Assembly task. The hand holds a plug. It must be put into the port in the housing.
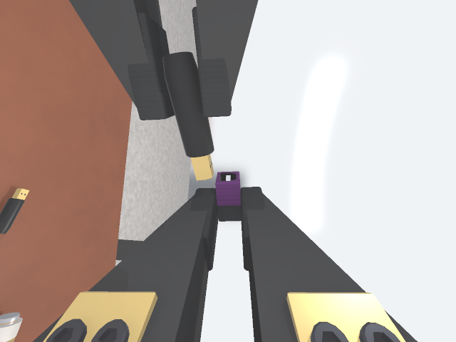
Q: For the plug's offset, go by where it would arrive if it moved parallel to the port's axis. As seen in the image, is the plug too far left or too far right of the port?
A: Too far left
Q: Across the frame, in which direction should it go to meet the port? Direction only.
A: right
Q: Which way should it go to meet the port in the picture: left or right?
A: Right
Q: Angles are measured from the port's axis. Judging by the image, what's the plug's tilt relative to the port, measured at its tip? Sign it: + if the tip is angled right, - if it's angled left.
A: 6°
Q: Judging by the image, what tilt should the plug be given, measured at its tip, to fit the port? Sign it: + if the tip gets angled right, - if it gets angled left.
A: -6°
